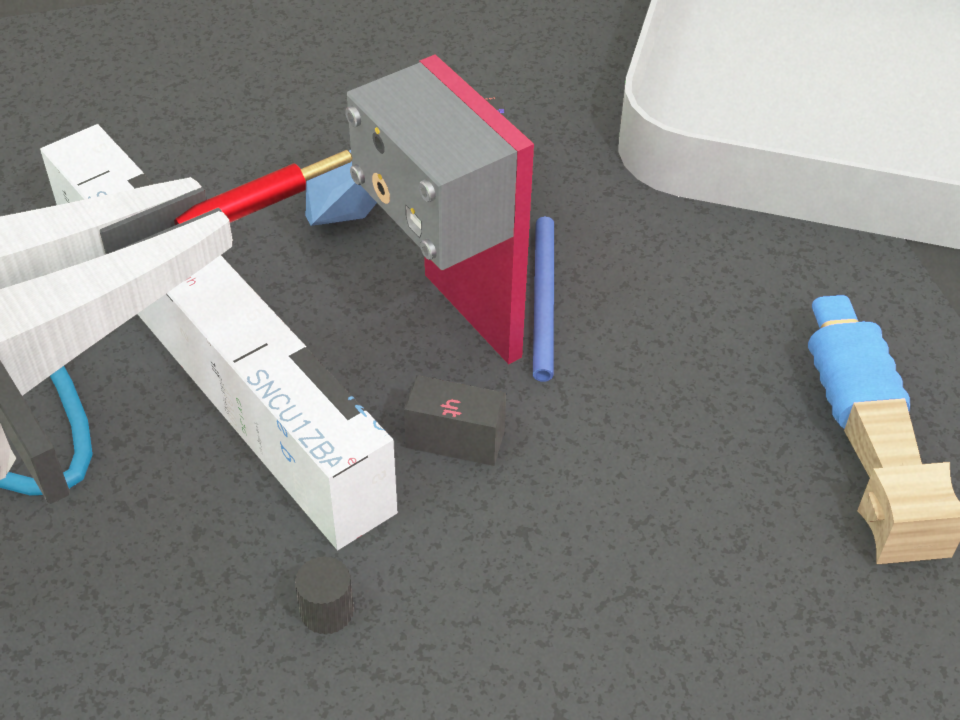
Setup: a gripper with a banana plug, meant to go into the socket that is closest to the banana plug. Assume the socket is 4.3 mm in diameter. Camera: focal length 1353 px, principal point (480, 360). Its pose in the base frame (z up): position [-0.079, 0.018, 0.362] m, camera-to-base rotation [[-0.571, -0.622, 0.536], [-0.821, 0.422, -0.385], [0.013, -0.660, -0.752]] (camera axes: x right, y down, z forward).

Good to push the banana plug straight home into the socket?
Yes. It's lined up and straight, so push it straight in.
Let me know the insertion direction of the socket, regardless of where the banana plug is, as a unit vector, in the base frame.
[0.00, -1.00, 0.00]
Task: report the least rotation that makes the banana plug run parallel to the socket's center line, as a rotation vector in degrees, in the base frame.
[0, 0, 0]
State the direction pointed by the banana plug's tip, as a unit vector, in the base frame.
[0.00, -1.00, 0.00]
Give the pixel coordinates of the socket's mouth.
(378, 143)
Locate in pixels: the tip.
(350, 155)
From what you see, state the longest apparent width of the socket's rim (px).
14
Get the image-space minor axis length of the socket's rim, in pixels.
5
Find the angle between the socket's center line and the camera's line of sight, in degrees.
67
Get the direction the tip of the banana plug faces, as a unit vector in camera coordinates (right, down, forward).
[0.82, -0.42, 0.39]
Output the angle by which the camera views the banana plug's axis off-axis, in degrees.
68
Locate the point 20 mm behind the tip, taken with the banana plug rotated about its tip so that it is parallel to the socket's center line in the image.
(293, 179)
